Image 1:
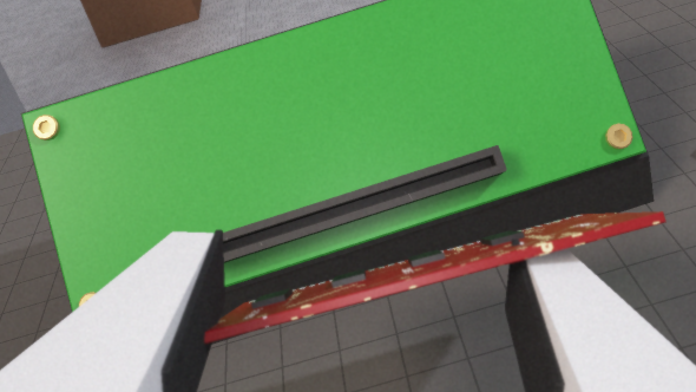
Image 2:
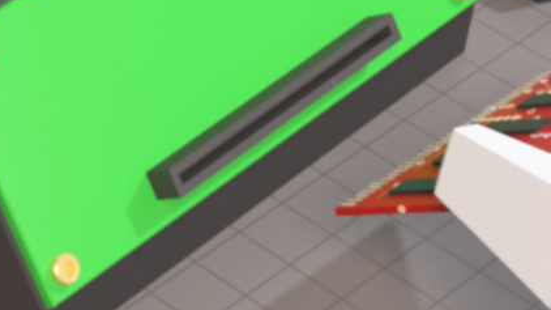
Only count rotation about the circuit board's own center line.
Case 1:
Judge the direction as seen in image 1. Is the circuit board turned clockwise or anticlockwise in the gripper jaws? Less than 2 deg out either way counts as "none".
Anticlockwise
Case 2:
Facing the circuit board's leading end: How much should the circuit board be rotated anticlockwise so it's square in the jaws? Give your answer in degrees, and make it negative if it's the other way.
16
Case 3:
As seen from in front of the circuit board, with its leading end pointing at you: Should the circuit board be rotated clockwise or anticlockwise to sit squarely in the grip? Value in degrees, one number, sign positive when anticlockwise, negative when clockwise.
16
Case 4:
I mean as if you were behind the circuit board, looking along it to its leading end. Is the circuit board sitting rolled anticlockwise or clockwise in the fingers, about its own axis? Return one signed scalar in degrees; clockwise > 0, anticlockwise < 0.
-16
